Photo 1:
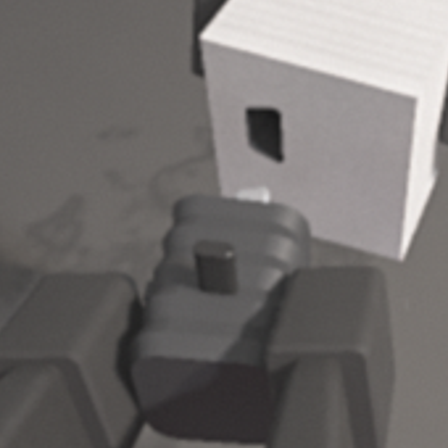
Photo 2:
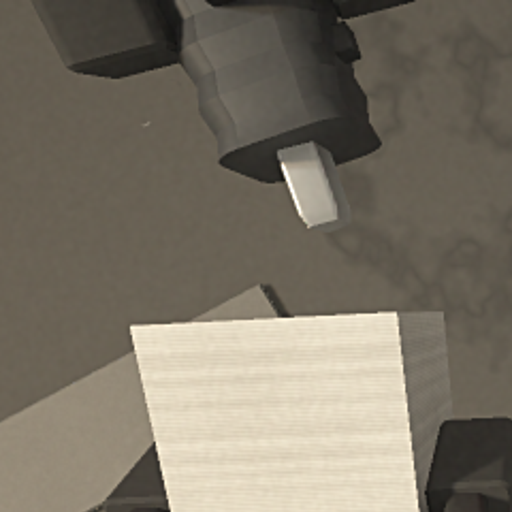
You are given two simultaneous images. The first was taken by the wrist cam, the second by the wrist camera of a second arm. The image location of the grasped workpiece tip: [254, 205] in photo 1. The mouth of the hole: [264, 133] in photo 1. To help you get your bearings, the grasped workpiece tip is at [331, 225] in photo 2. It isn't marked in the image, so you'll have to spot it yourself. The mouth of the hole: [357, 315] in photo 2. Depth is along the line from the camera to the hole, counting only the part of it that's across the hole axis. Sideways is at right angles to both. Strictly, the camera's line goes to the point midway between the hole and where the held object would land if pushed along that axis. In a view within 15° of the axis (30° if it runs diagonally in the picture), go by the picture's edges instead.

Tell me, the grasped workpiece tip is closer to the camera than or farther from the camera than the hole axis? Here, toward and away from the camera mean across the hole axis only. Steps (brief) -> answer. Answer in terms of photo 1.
Photo 1: tip at [254, 205], hole at [264, 133]
Photo 2: tip at [331, 225], hole at [357, 315]
Let g be the gap along the axis, d the offset away from photo 1's camera, and s the offset to the right in photo 1
s ≈ 3.6 mm
In photo 1 it looks 8.2 mm out along the axis: 0.71 g + 0.71 d - 0.02 s = 8.2
In photo 2 it looks 10.1 mm out along the axis: 1.0 g - 0.01 d - 0.01 s = 10.1
Solving: g = 10.2 mm, d = 1.5 mm
Final answer: Farther

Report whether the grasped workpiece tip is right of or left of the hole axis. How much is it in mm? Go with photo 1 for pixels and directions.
Right, 3.6 mm

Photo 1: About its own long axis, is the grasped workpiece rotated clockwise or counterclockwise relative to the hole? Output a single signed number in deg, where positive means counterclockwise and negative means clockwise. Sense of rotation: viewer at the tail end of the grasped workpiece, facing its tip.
-1

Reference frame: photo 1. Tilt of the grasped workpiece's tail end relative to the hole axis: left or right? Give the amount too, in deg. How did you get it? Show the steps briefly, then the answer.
Tip at [254, 205]
20 mm back along its center line: [226, 330]
If it were straight, that would be at [184, 323]
The difference has a component of 38.9 px right
At about 9.43 px/mm, that's 38.9 / 9.43 = 4.1 mm
Its tail end leans asin(4.1 / 20) = 12° that way, so its tip points left
Final answer: Right, 12°

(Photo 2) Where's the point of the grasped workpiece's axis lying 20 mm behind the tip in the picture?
[262, 33]

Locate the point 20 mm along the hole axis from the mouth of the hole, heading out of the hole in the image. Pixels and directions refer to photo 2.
[333, 122]

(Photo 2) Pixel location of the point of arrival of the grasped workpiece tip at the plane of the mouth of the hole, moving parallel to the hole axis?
[343, 316]

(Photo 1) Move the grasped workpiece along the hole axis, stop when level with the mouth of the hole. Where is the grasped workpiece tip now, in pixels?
[284, 156]

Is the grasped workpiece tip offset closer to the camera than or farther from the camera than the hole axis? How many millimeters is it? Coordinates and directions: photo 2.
Farther, 3.6 mm

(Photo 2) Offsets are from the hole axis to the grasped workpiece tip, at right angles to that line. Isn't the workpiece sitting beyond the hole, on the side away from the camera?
Yes
